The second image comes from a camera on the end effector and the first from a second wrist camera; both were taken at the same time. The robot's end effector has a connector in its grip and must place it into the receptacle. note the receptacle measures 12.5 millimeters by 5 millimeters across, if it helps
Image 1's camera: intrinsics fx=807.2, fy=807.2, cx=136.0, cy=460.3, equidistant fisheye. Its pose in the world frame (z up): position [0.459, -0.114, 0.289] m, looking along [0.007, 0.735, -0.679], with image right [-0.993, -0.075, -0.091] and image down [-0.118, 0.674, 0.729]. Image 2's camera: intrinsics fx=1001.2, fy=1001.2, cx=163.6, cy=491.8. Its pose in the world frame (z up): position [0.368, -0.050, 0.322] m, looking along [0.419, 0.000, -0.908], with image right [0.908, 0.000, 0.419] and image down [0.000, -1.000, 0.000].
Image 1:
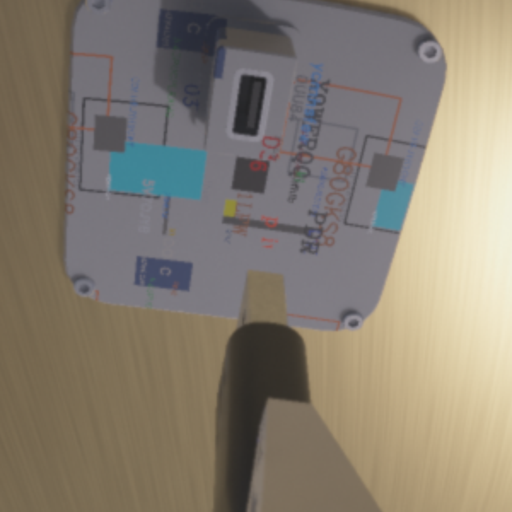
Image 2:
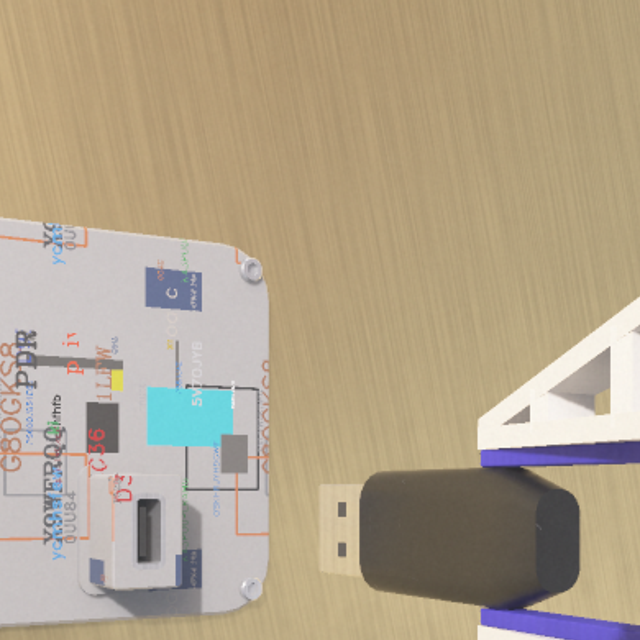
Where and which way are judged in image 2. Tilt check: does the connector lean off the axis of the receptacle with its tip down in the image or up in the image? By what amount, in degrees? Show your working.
Tip at (331, 528)
30 mm back along its center line: (486, 536)
If it were straight, that would be at (486, 536)
The difference has a component of 0.0 px up in the image
At about 9.05 px/mm, that's 0.0 / 9.05 = 0.0 mm
Its rear end leans asin(0.0 / 30) = 0° that way
So: 0°

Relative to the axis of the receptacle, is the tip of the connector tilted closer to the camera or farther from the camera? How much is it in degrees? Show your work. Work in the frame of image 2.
Tip at (331, 528)
30 mm back along its center line: (486, 536)
If it were straight, that would be at (486, 536)
The difference has a component of 0.0 px farther from the camera
At about 6.99 px/mm, that's 0.0 / 6.99 = 0.0 mm
Its rear end leans asin(0.0 / 30) = 0° that way
So: 0°
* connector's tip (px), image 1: (257, 309)
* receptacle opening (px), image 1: (249, 105)
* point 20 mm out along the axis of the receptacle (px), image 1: (252, 149)
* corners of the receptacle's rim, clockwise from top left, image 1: (240, 73), (267, 77), (257, 137), (231, 133)
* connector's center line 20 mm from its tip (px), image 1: (261, 420)
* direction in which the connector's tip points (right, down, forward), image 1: [0.09, -0.73, 0.68]
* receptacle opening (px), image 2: (148, 531)
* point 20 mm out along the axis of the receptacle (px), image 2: (194, 535)
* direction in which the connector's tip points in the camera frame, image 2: [-0.42, 0.00, 0.91]
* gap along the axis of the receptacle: 62.3 mm
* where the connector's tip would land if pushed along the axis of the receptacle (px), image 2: (148, 517)
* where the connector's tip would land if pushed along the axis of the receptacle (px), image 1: (247, 118)
